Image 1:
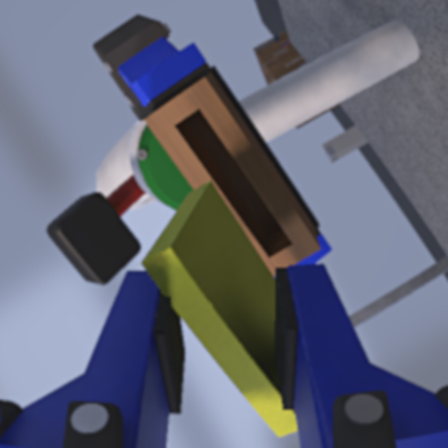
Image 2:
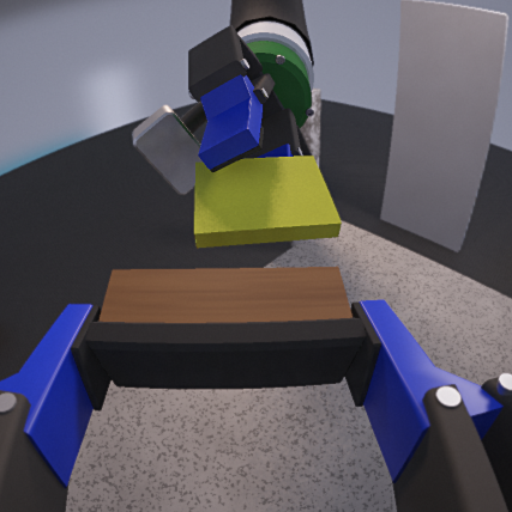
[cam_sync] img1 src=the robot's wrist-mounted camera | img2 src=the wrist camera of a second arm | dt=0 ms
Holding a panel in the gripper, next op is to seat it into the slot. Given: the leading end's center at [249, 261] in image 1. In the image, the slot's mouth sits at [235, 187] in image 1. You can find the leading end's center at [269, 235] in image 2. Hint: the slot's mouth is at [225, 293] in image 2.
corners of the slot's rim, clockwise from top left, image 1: [174, 125], [199, 108], [293, 244], [269, 258]
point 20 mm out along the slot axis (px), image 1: [232, 213]
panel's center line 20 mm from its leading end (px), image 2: [261, 194]
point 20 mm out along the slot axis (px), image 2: [225, 243]
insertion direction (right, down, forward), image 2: [0.05, 0.71, -0.70]
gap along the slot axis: 19 mm
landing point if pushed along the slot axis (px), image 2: [275, 283]
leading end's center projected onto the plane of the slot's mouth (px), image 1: [250, 231]

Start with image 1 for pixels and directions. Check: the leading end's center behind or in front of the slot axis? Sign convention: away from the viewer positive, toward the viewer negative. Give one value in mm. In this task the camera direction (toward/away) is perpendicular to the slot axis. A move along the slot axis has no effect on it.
13

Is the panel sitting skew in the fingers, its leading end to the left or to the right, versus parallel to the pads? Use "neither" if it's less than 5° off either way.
right

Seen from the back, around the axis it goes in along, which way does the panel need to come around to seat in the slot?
Counterclockwise

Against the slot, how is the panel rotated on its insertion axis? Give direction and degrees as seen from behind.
Clockwise 2°

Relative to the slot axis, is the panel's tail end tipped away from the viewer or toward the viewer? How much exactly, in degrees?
1° toward

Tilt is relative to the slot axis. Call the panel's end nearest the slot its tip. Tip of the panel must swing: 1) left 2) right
1

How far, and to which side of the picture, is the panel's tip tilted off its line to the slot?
4° to the right

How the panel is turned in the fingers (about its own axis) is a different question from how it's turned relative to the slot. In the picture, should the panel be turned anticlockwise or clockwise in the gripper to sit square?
clockwise

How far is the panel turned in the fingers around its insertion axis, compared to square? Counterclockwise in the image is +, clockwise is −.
30°
